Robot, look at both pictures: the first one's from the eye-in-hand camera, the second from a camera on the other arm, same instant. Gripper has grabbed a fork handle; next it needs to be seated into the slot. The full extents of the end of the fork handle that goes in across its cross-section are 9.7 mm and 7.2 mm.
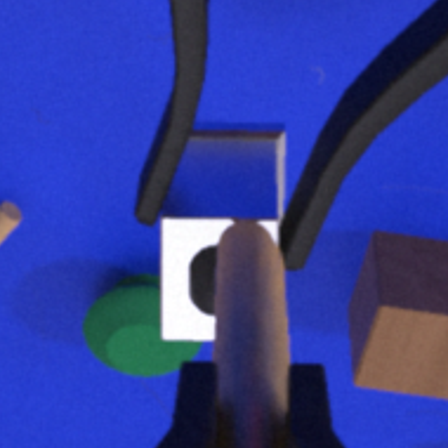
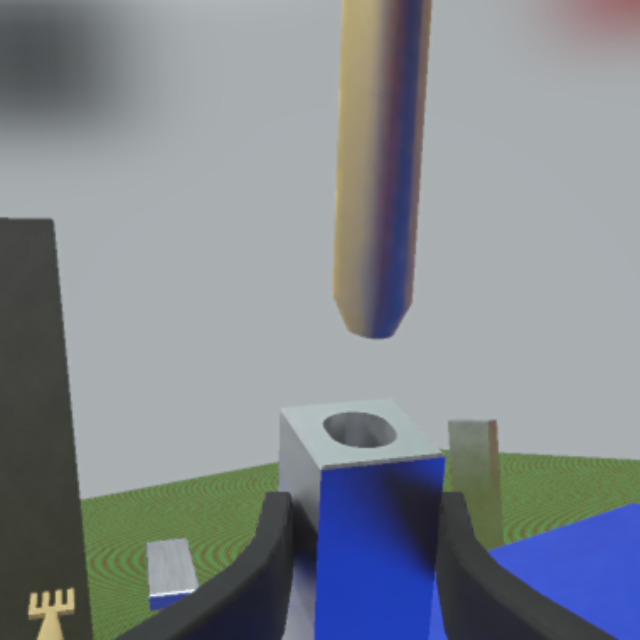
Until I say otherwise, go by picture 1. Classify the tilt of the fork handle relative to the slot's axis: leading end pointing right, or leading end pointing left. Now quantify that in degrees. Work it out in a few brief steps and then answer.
Leading end at (250, 243)
30 mm back along its center line: (251, 344)
If it were straight, that would be at (248, 344)
The difference has a component of 2.7 px right
At about 9.21 px/mm, that's 2.7 / 9.21 = 0.3 mm
Its tail end leans asin(0.3 / 30) = 1° that way, so its leading end points left
So: left, 1 deg
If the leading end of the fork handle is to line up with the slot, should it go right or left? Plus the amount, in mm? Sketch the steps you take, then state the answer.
Leading end at (250, 243), slot at (218, 281)
Gap along the axis ≈ 18.5 mm
Pushed straight in, it lands at (250, 194)
Its miss has a component of 28.3 px right
Scale that way ≈ 7.11 px/mm
Offset = 28.3 / 7.11 = 4.0 mm
So: left, 4.0 mm
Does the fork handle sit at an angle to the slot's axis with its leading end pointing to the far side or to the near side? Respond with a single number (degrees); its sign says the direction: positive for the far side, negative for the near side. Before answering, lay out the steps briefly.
Leading end at (250, 243)
30 mm back along its center line: (251, 344)
If it were straight, that would be at (248, 344)
The difference has a component of 0.1 px to the far side
At about 8.36 px/mm, that's 0.1 / 8.36 = 0.0 mm
Its tail end leans asin(0.0 / 30) = 0° that way
So: 0
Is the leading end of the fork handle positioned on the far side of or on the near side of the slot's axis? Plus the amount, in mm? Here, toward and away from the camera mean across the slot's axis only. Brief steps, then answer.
Picture 1: leading end at (250, 243), slot at (218, 281)
Picture 2: leading end at (370, 331), slot at (359, 429)
Let g be the gap along the axis, d the offset away from picture 1's camera, and s the offset to the right in picture 1
s ≈ 4.0 mm
In picture 1 it looks -5.0 mm out along the axis: 0.39 g + 0.92 d - 0.02 s = -5.0
In picture 2 it looks 11.2 mm out along the axis: 0.91 g + 0.39 d - 0.13 s = 11.2
Solving: g = 18.5 mm, d = -13.2 mm
So: near side, 13.2 mm
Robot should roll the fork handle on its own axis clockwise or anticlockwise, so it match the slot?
clockwise
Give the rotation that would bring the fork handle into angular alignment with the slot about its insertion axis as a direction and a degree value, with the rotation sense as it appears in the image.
clockwise 26 deg
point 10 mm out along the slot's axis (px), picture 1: (217, 309)
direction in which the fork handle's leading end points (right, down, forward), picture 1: [0.01, -0.34, 0.94]
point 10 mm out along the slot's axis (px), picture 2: (363, 358)
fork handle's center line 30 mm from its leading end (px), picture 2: (384, 52)
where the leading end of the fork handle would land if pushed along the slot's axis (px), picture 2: (361, 476)
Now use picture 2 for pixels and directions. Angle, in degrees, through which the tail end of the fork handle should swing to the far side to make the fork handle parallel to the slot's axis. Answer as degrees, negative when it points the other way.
0
